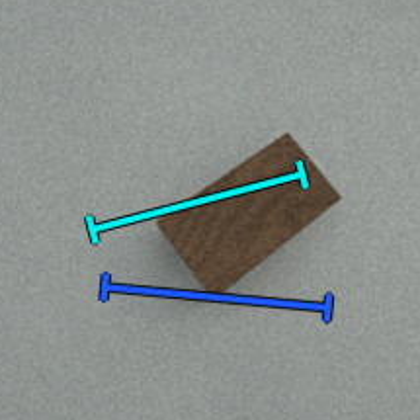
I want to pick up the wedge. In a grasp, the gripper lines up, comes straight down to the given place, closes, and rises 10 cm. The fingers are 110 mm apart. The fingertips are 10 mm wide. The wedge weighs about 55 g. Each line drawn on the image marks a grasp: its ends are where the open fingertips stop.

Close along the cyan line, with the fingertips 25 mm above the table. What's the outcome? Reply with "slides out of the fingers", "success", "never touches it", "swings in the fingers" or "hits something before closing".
slides out of the fingers
